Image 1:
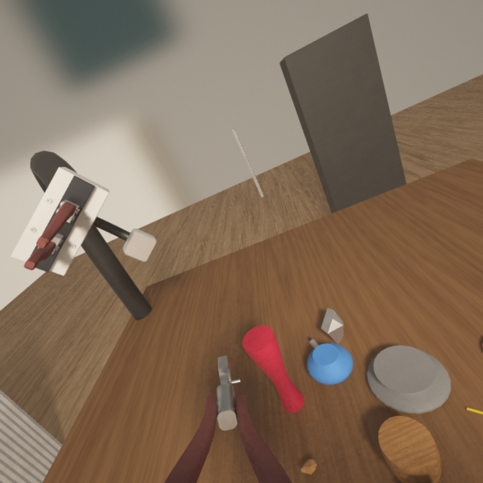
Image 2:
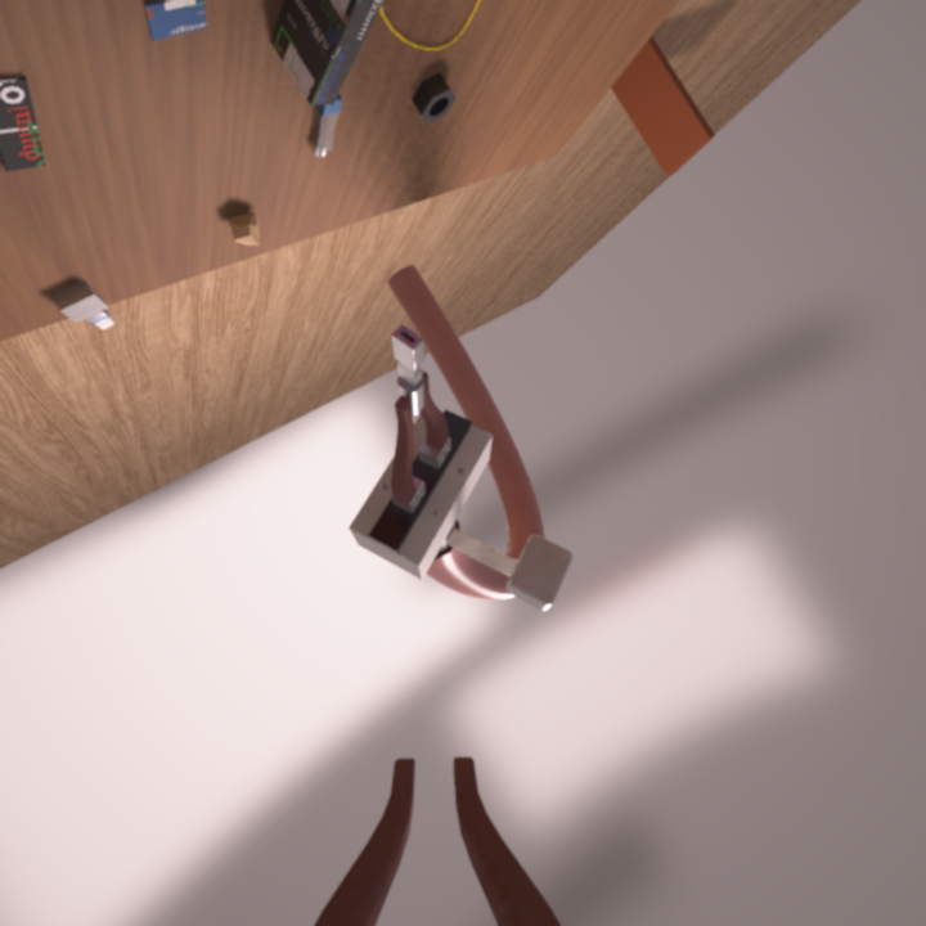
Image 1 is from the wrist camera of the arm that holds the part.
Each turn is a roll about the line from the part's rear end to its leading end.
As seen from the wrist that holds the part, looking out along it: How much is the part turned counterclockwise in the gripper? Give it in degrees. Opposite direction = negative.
+10
